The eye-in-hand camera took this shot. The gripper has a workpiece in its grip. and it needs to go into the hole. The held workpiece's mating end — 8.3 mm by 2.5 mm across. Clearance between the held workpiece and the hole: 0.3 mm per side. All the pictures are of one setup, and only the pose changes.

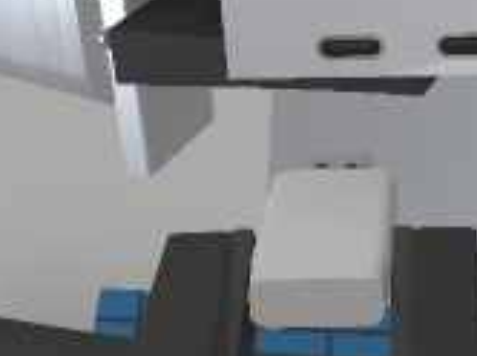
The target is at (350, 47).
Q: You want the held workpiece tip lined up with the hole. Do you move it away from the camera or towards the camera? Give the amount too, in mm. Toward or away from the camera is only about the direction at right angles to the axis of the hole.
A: towards, 3.7 mm

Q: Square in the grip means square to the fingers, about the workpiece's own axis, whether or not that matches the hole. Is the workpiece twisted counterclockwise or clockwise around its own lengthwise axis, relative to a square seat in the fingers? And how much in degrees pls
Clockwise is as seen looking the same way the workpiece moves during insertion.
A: 0.0 degrees

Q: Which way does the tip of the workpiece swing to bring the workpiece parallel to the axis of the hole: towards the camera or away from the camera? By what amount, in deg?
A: towards, 7.4 degrees

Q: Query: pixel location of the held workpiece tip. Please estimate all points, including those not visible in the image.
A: (339, 161)

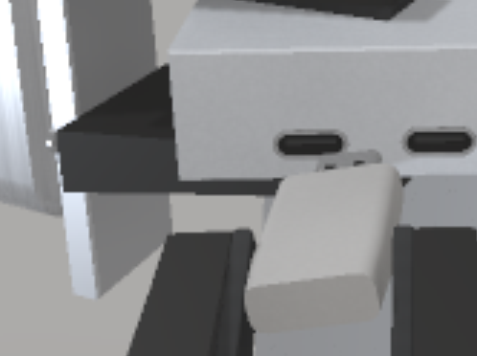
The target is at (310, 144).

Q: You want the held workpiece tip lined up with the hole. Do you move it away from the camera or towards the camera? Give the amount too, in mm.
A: away, 2.8 mm

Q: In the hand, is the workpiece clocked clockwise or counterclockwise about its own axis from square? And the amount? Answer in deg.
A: counterclockwise, 9.6 degrees

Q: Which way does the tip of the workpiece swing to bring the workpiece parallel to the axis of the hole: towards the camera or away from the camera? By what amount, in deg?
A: away, 1.1 degrees

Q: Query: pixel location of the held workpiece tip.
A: (349, 160)

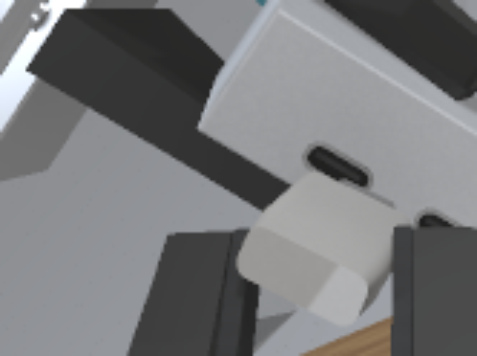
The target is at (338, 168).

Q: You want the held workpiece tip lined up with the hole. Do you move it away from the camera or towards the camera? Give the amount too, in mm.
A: towards, 2.6 mm

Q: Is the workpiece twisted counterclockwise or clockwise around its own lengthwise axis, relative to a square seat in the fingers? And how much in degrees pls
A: clockwise, 24.5 degrees

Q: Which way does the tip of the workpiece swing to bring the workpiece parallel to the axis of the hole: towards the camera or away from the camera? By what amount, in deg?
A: towards, 8.7 degrees

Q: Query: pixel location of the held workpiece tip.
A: (365, 198)

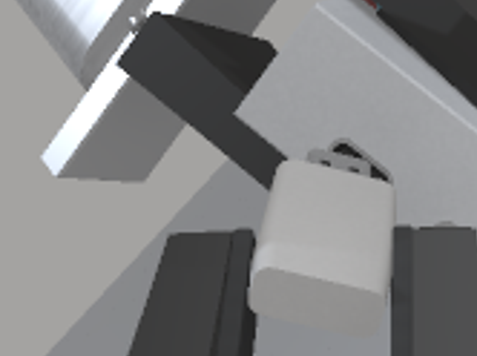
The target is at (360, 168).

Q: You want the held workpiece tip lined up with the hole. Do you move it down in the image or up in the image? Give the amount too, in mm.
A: down, 2.1 mm

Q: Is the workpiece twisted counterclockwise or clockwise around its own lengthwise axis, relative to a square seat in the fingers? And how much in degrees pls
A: clockwise, 16.5 degrees

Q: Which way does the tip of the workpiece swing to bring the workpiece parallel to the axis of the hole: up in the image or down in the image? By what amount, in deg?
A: down, 16.6 degrees

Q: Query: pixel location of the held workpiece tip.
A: (339, 161)

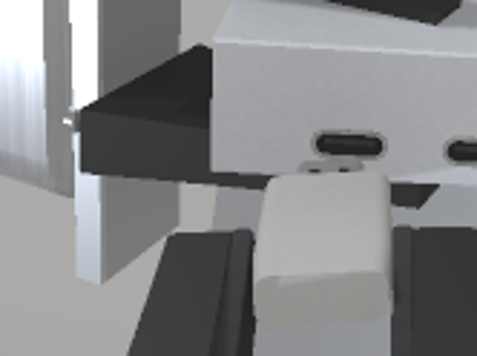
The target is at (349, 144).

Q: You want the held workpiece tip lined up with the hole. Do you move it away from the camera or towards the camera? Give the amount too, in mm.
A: towards, 1.0 mm

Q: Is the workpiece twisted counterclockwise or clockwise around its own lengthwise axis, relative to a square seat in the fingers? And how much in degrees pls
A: counterclockwise, 0.1 degrees

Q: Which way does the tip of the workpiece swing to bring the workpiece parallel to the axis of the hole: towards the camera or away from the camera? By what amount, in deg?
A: towards, 3.2 degrees

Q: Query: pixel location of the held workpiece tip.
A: (330, 168)

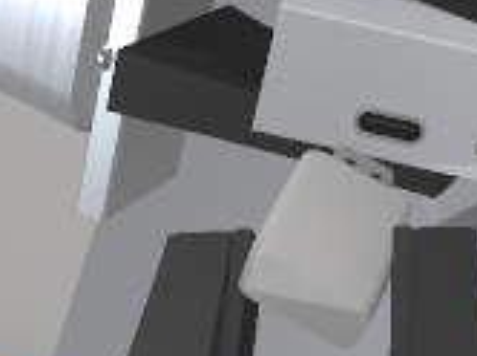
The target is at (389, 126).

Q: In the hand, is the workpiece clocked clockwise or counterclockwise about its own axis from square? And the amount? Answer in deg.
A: clockwise, 28.6 degrees

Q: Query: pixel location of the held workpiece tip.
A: (364, 164)

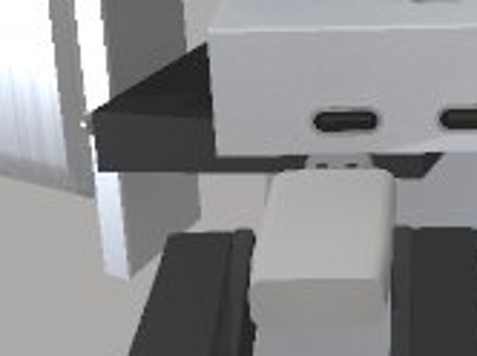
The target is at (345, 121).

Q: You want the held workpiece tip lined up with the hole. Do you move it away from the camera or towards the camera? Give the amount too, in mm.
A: 0.0 mm

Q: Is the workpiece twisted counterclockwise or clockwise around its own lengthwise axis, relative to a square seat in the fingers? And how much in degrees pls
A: 0.0 degrees

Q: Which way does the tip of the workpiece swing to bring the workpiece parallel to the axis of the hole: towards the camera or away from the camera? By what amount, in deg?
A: 0.0 degrees

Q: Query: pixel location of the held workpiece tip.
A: (339, 161)
